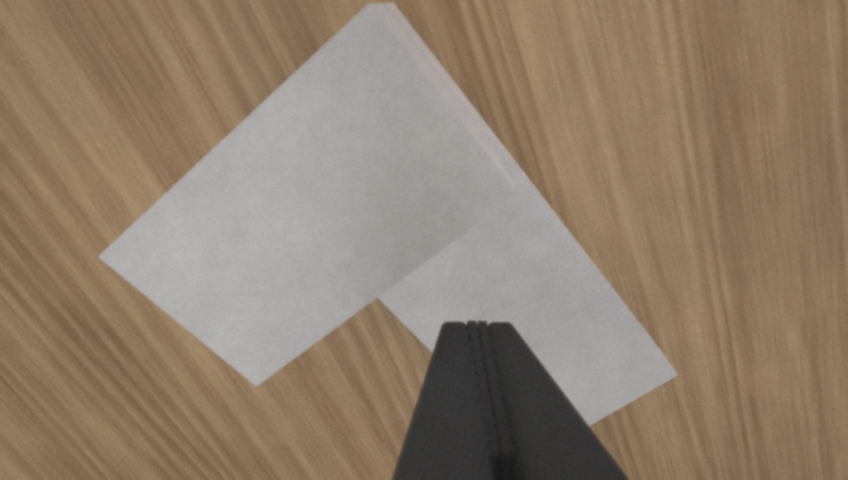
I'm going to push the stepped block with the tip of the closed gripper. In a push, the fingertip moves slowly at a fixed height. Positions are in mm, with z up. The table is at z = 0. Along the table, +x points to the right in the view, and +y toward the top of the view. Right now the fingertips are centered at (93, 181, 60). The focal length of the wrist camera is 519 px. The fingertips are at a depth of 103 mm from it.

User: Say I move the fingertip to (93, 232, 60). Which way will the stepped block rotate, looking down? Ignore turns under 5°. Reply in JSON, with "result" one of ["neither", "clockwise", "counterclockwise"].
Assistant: {"result": "counterclockwise"}
